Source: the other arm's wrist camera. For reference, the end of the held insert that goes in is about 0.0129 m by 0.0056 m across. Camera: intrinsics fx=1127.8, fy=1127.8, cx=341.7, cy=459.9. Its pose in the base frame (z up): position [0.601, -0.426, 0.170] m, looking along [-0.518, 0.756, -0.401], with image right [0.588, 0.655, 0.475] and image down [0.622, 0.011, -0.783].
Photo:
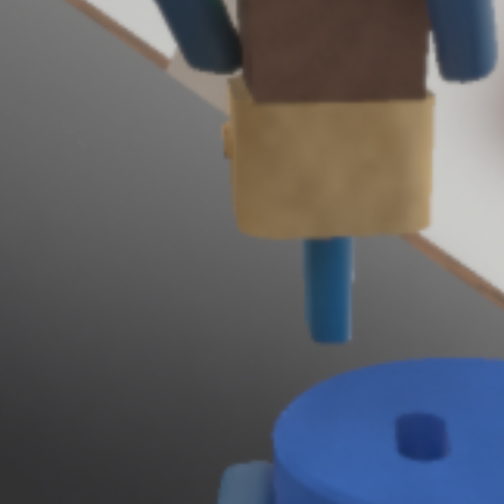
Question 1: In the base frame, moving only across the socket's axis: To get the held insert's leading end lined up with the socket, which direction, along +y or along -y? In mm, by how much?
-y, 12.1 mm
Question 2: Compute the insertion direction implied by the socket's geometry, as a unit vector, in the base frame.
[0.33, 0.34, -0.88]
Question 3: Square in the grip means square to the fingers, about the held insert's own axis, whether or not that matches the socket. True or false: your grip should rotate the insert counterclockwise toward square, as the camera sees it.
False
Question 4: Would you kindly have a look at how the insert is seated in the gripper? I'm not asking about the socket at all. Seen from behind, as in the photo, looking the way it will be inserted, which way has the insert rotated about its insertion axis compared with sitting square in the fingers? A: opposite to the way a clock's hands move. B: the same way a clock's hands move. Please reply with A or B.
A
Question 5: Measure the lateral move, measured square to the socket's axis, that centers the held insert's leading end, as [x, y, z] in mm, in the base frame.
[28.0, -12.1, 5.7]
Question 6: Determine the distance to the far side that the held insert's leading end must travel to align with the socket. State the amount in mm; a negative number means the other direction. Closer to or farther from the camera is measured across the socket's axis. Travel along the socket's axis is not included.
-28.6
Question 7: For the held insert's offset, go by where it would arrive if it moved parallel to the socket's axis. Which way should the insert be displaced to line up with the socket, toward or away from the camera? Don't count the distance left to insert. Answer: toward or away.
toward
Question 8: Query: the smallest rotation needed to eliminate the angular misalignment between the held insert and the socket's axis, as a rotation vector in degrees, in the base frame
[0, 0, 0]
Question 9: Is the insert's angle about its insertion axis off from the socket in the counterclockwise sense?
Yes.
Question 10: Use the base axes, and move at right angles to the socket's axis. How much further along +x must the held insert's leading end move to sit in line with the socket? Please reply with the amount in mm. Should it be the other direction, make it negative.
28.0
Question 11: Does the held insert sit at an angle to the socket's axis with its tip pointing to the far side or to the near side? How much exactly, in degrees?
0 deg
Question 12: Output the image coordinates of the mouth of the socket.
(421, 436)
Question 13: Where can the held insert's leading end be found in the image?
(327, 329)
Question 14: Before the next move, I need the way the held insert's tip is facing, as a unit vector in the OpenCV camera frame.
[0.00, 0.90, 0.44]
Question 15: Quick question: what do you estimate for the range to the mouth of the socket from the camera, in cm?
13.2 cm
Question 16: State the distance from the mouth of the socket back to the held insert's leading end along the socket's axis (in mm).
2.8 mm
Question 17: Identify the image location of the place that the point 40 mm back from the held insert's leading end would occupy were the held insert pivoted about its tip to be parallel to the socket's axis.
(326, 19)
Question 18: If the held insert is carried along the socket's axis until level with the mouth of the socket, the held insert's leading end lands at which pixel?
(328, 348)
